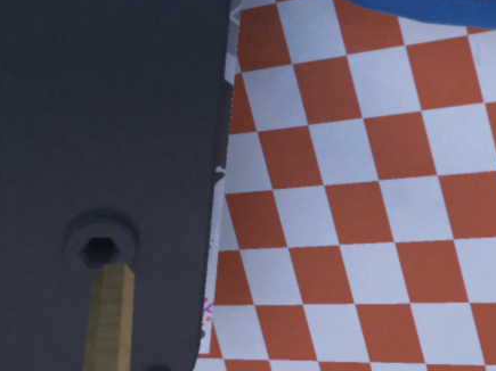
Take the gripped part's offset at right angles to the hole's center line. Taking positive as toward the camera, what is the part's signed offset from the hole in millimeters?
+10 mm
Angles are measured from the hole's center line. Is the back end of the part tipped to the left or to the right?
right
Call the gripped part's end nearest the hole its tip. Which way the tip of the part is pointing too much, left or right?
It points too much to the left.
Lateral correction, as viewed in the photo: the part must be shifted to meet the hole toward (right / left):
Left
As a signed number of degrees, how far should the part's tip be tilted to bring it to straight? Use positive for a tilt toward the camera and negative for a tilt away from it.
-7°
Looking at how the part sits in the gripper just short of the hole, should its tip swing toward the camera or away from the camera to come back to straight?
Its tip should swing 7° away from the camera.
